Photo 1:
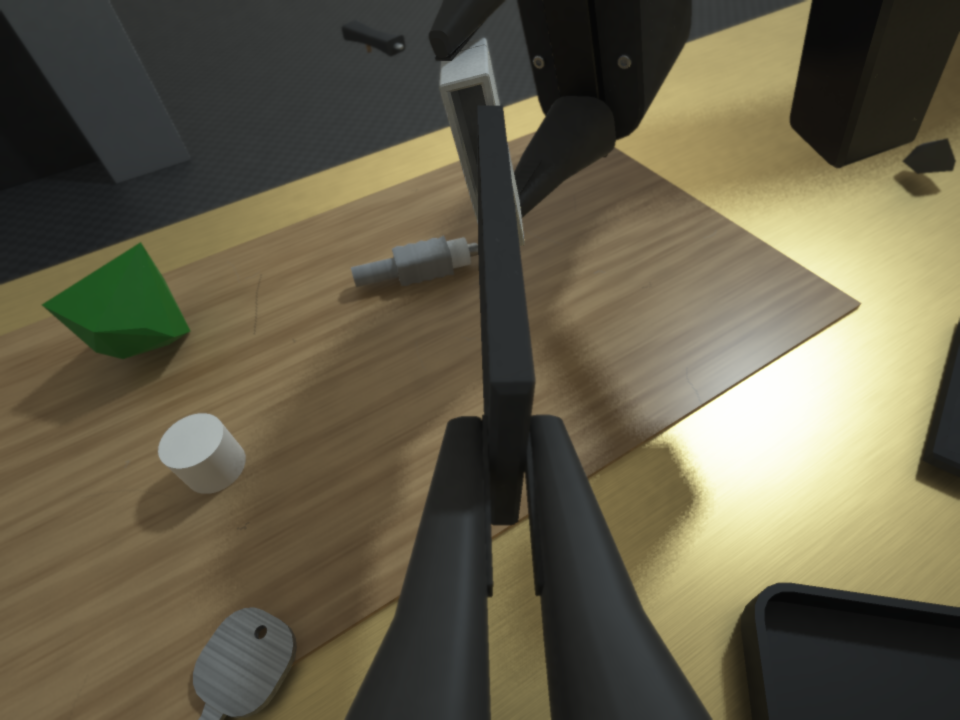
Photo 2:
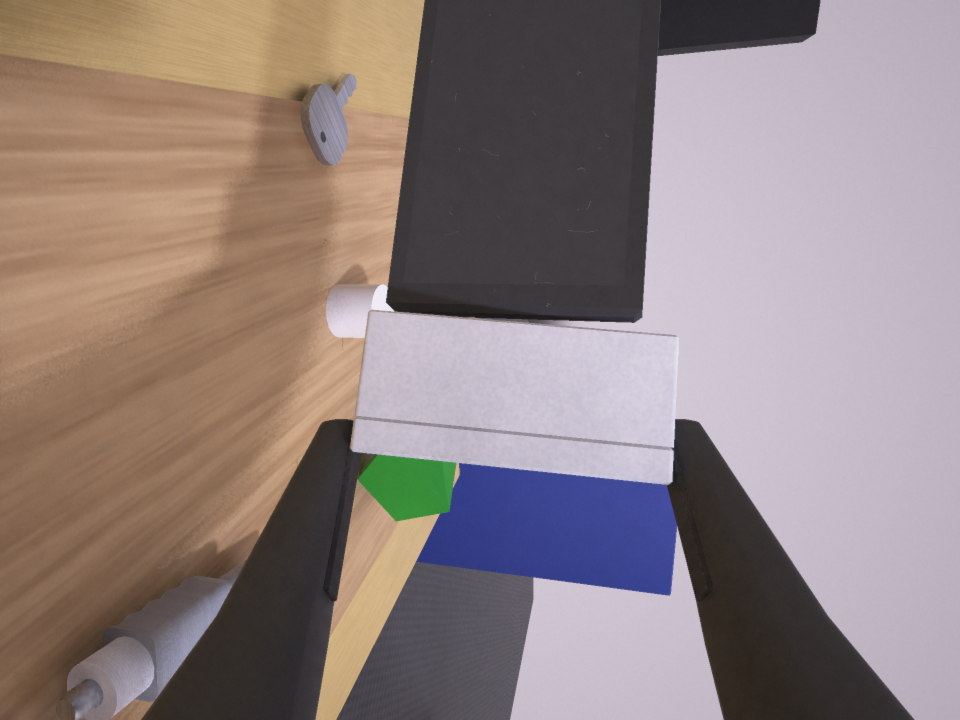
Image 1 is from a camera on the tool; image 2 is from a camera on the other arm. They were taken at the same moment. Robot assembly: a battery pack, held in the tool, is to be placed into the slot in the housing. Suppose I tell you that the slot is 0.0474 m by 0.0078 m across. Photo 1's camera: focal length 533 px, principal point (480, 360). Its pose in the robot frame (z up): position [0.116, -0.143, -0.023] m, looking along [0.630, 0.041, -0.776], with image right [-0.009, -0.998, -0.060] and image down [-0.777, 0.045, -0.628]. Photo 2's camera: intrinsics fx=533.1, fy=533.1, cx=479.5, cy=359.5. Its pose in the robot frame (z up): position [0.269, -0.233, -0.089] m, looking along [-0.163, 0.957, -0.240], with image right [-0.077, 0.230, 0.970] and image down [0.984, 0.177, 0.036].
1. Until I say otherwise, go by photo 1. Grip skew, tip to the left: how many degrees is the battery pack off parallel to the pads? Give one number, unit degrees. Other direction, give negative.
0
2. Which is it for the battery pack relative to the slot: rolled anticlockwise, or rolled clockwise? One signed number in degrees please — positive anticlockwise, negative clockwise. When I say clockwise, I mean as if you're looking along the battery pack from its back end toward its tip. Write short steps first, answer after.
Across its tip, its midline runs from (482, 187) to (495, 187)
Matched to the slot, that would run from (482, 189) to (495, 186)
So it's rolled about 13° clockwise
Final answer: -13
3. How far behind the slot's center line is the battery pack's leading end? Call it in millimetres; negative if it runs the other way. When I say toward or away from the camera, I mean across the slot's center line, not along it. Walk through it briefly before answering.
Photo 1: tip at (489, 187), slot at (487, 176)
Photo 2: tip at (508, 316), slot at (519, 329)
Let g be the gap along the axis, d the offset away from photo 1's camera, and s the offset to the right in photo 1
s ≈ 0.3 mm
In photo 1 it looks 3.1 mm out along the axis: 0.51 g + 0.86 d = 3.1
In photo 2 it looks 2.1 mm out along the axis: 0.98 g - 0.04 d + 0.2 s = 2.1
Solving: g = 2.2 mm, d = 2.3 mm
Final answer: 2.3
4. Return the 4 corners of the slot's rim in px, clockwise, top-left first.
(450, 93), (481, 85), (516, 241), (491, 246)
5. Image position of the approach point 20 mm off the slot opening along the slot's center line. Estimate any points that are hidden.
(489, 218)
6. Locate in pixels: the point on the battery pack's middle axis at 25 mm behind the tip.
(492, 243)
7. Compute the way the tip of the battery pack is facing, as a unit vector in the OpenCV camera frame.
[-0.02, -0.76, 0.65]
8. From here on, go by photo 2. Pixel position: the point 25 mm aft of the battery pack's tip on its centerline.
(520, 184)
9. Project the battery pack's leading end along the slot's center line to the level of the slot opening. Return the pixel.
(506, 328)
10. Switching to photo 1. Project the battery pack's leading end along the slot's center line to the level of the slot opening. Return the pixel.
(488, 183)
